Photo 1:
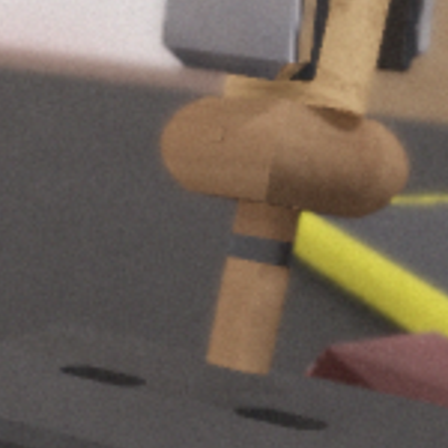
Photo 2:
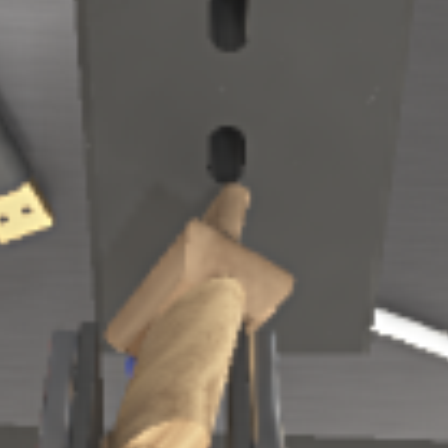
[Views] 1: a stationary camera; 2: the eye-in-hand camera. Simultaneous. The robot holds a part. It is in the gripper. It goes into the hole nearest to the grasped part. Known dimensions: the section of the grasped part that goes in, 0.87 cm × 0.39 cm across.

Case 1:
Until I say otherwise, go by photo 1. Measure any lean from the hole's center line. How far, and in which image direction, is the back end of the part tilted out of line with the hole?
6° to the right
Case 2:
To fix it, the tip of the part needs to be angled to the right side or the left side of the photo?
It needs to be angled to the right side.
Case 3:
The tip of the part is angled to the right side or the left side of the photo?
It is angled to the left side.
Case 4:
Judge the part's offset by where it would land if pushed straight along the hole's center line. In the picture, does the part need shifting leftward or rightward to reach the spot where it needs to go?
It needs shifting rightward.
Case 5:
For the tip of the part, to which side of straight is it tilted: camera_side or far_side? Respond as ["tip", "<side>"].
["tip", "camera_side"]
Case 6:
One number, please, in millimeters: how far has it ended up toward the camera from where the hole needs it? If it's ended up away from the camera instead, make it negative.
-3 mm
